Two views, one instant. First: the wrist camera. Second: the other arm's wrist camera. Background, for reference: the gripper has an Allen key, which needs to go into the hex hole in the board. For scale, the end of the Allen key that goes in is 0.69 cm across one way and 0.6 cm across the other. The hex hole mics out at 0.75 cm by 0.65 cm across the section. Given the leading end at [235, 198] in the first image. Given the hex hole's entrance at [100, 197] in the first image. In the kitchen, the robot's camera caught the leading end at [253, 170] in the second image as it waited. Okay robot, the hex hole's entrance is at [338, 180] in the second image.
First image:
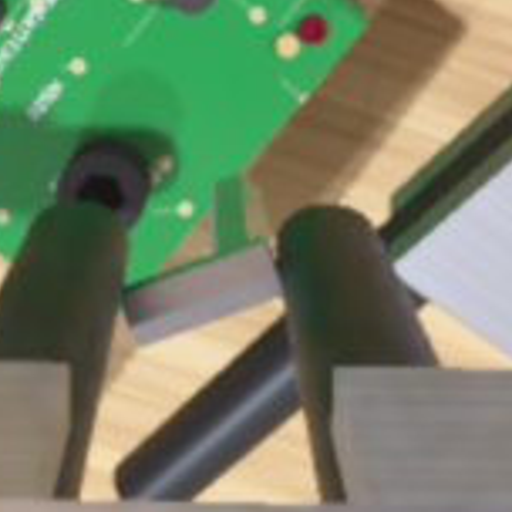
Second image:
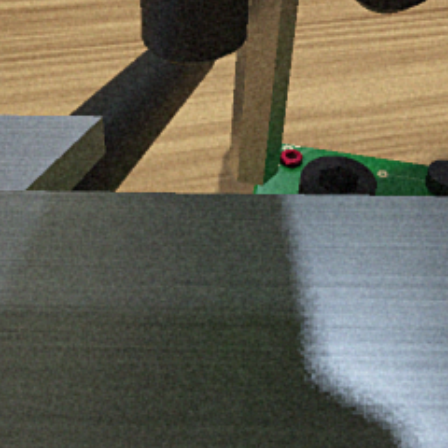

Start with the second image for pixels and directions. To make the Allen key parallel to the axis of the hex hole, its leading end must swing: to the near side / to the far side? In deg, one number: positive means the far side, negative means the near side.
-4

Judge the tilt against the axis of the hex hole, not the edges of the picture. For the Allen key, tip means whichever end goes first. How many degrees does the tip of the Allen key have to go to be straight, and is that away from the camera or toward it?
4°, toward the camera

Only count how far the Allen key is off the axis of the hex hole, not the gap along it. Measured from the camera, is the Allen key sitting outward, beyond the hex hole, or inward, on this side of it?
Inward

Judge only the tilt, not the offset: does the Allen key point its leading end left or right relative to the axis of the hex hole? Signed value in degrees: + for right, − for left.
0
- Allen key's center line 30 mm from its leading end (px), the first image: [241, 260]
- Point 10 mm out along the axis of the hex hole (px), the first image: [90, 218]
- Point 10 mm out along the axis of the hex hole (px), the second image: [347, 132]
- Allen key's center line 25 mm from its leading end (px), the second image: [267, 20]
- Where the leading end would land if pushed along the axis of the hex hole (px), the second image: [246, 234]
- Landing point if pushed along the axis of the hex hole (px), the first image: [238, 173]

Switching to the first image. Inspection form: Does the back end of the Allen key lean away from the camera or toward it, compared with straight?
The back end leans 4° toward the camera.
